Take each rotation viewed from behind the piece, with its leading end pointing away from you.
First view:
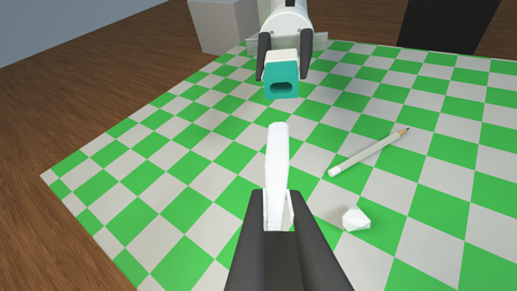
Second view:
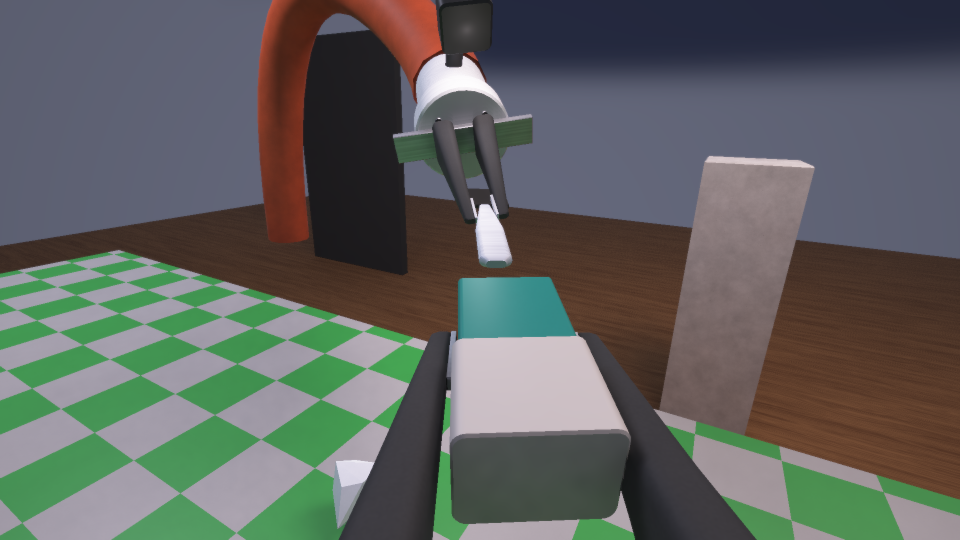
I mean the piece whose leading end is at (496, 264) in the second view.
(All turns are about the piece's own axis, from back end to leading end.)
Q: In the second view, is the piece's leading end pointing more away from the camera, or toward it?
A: Toward

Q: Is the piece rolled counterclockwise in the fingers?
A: Yes
